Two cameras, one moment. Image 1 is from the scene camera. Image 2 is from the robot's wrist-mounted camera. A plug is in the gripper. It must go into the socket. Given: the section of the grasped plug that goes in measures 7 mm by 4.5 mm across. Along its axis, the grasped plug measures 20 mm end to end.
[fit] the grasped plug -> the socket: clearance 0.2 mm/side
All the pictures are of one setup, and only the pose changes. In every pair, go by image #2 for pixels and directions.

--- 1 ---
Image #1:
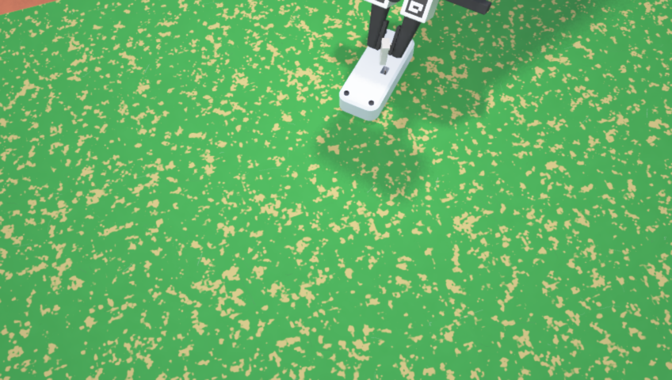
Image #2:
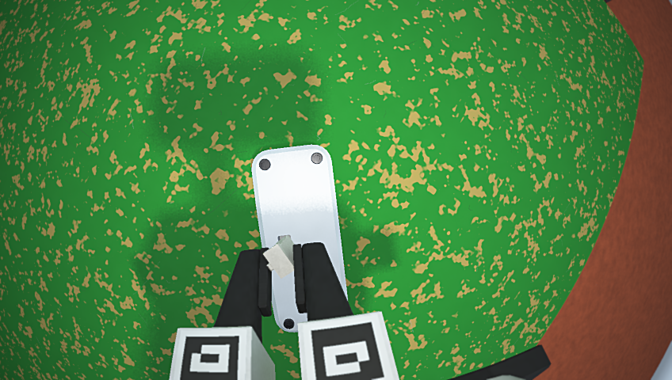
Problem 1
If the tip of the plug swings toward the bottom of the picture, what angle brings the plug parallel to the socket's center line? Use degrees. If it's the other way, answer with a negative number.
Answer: -1

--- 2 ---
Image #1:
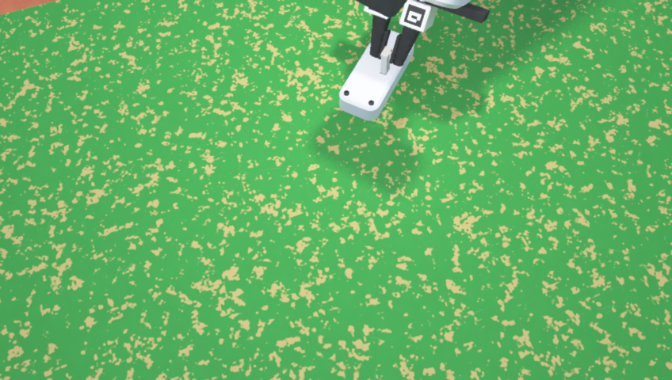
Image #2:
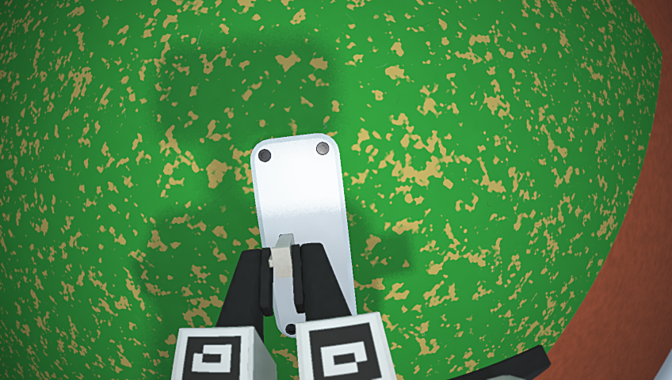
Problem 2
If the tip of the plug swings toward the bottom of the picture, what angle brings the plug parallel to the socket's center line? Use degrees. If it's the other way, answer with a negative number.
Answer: 0

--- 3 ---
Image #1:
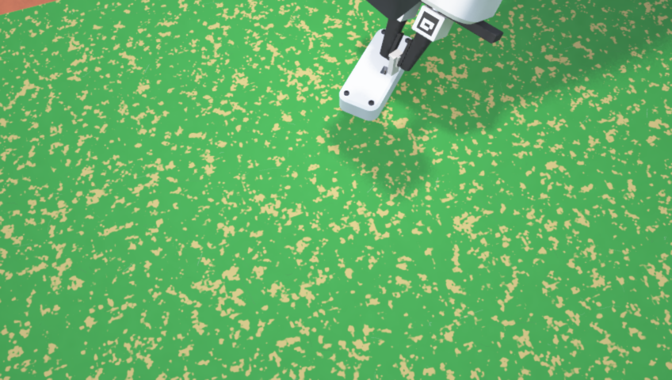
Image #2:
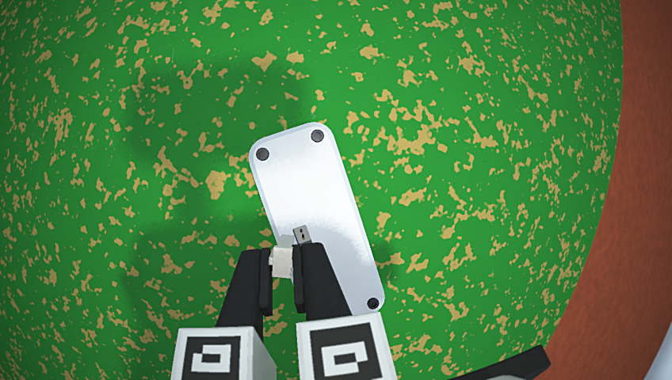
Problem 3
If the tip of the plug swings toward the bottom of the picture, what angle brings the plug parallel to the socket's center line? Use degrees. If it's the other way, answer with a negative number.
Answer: 1

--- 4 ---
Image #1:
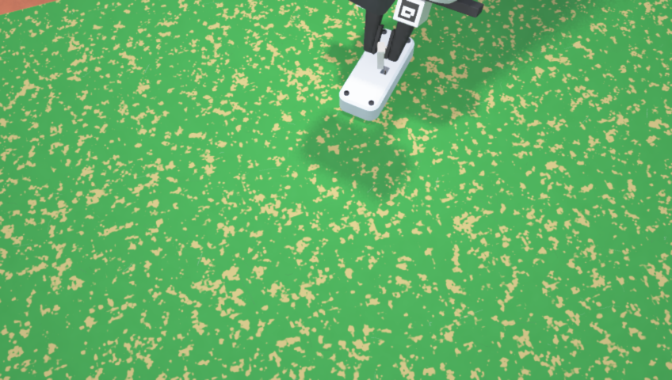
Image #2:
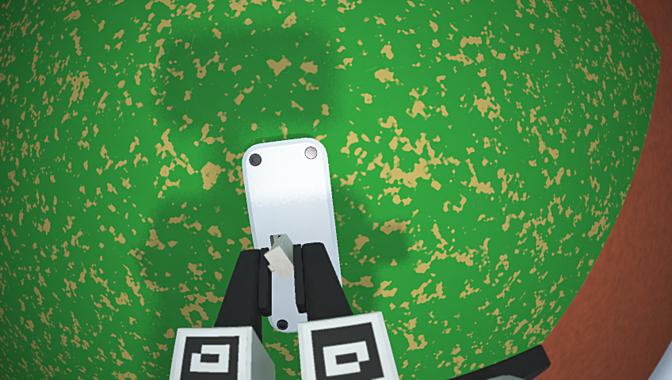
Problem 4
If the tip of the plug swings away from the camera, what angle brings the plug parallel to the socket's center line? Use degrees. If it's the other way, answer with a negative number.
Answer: -2
